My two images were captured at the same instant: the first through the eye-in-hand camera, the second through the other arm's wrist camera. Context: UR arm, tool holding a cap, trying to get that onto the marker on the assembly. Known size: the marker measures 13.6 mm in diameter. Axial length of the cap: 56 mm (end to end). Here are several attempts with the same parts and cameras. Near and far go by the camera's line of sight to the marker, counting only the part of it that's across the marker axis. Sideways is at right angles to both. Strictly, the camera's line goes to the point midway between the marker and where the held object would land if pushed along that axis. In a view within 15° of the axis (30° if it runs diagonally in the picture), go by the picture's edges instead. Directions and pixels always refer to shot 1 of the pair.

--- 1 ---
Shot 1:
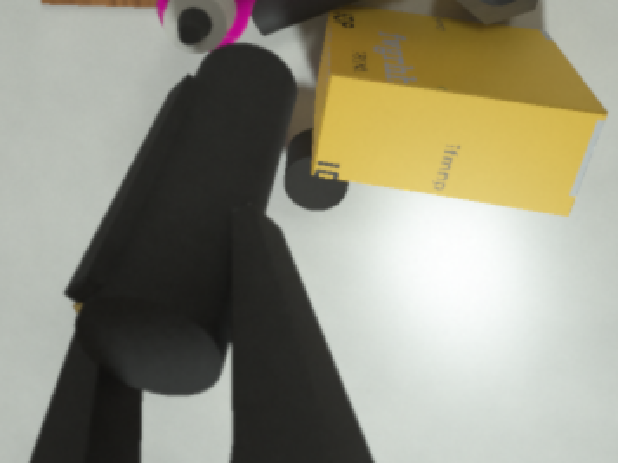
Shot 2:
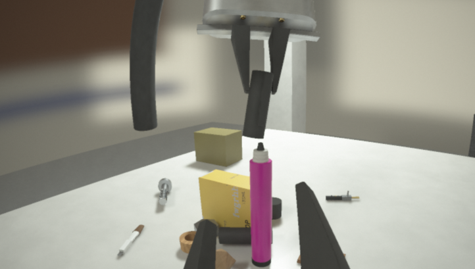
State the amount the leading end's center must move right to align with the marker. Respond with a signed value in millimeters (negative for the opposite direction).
-13.1

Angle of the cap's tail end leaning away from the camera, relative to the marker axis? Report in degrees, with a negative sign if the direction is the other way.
11
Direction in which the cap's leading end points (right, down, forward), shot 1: [0.26, -0.56, 0.78]
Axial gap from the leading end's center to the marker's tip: 2.0 mm

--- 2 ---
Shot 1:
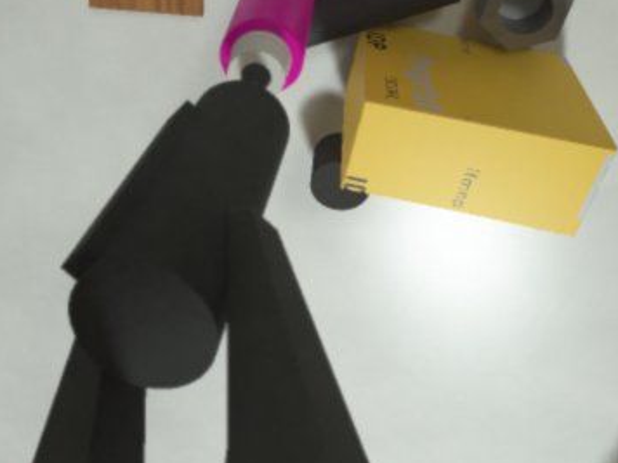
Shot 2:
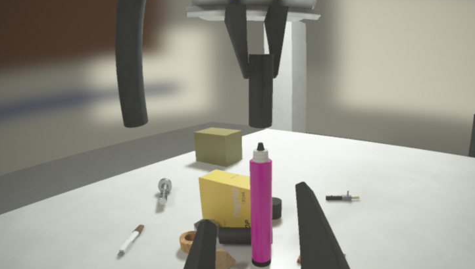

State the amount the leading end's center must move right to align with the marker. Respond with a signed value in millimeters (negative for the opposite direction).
0.2

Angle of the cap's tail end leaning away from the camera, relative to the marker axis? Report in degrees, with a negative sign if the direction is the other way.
-5
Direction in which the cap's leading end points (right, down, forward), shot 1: [0.26, -0.38, 0.89]
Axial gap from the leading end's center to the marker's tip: 14.7 mm

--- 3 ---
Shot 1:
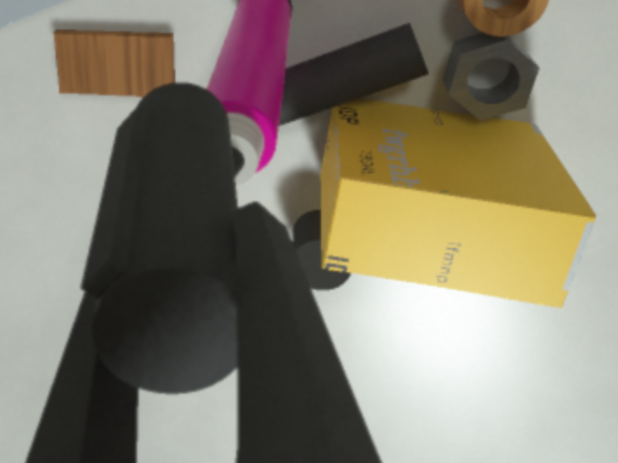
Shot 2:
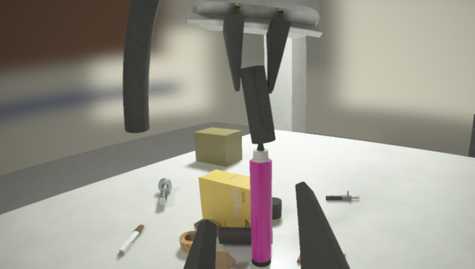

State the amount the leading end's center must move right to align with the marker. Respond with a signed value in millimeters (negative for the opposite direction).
11.2

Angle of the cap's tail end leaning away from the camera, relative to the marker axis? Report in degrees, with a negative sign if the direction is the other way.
-3
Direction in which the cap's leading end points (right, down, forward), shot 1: [-0.01, -0.38, 0.92]
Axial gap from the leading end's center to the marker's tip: 4.5 mm

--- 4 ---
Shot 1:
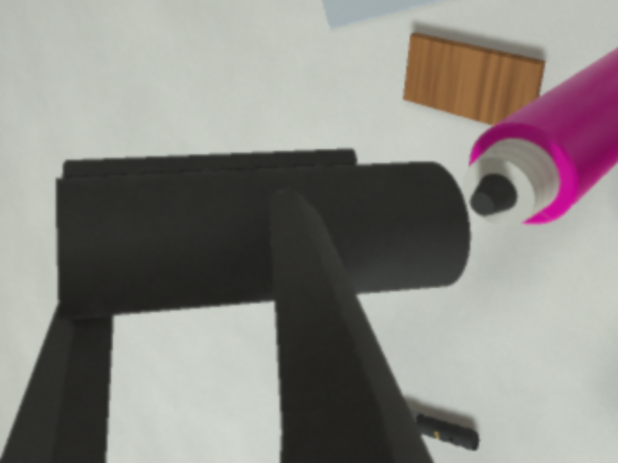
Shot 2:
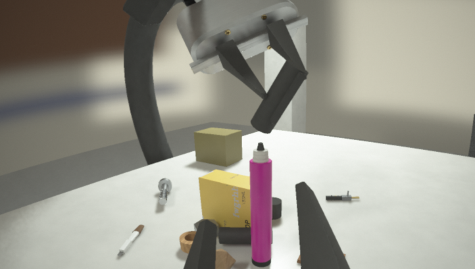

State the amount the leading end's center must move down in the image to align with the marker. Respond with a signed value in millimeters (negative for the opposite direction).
2.0

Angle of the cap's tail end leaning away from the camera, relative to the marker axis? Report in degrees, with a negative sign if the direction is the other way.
18
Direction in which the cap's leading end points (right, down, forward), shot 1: [0.98, -0.02, 0.21]
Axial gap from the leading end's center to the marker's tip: 13.6 mm
